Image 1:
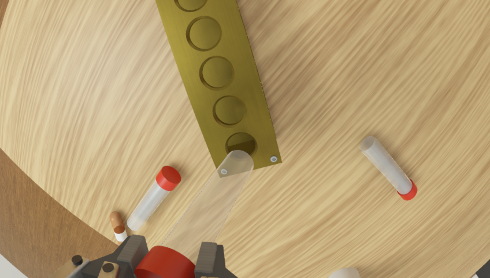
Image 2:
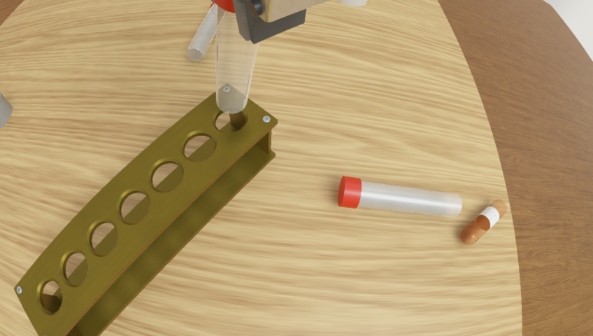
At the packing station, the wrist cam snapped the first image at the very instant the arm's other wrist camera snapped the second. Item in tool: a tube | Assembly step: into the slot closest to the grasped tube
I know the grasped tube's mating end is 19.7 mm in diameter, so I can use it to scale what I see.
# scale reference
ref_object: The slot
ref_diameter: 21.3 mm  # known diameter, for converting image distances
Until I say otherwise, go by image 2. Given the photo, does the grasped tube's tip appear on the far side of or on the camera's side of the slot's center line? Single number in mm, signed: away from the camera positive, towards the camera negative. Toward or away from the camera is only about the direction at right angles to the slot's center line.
+0.8
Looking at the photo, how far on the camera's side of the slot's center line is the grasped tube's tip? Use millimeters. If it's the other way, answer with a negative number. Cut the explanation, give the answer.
-0.8
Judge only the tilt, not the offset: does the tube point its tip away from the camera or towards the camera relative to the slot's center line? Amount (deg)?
away, 14°
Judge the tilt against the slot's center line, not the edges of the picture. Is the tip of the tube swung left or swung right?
It's swung left.
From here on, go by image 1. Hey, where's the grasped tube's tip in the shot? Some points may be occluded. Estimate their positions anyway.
(240, 162)
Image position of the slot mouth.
(241, 147)
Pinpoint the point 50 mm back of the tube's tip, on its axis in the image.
(211, 207)
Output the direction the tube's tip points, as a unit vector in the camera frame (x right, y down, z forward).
[0.27, -0.40, 0.88]
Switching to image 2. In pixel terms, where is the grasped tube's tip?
(231, 100)
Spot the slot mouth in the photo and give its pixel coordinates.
(230, 118)
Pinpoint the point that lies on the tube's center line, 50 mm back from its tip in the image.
(235, 53)
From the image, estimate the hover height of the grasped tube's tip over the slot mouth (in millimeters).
17.7 mm
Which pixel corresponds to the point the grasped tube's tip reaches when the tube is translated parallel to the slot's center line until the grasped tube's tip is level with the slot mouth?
(233, 117)
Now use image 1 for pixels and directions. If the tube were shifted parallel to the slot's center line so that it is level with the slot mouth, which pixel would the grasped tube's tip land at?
(241, 150)
